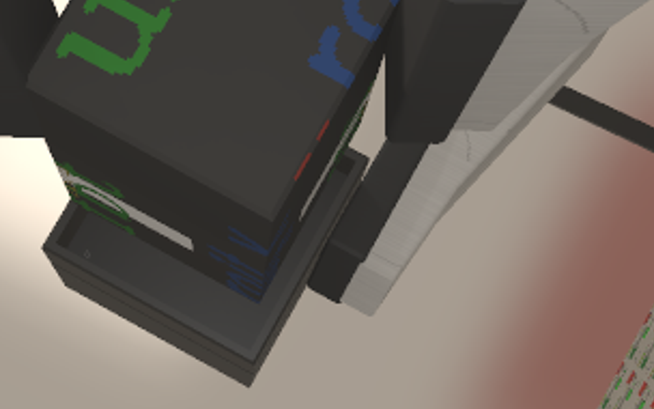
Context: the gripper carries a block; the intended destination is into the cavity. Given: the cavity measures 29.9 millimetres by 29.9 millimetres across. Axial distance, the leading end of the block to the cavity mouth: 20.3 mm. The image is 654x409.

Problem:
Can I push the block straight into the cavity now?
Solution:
Yes. It's lined up and straight, so guide it straight in.

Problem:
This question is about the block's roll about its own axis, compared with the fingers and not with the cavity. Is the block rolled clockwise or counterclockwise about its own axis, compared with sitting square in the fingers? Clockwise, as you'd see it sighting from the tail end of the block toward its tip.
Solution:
Clockwise

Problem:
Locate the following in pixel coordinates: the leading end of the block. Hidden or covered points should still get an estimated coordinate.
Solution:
(217, 163)

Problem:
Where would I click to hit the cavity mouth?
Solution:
(207, 201)

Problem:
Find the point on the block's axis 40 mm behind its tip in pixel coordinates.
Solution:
(216, 29)

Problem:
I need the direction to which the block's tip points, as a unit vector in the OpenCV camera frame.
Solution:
[-0.02, 0.14, 0.99]

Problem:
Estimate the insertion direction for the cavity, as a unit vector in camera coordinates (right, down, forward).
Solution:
[-0.02, 0.14, 0.99]

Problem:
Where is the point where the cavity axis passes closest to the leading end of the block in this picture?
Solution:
(205, 157)

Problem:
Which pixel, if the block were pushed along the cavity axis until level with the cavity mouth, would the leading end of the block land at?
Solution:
(217, 207)
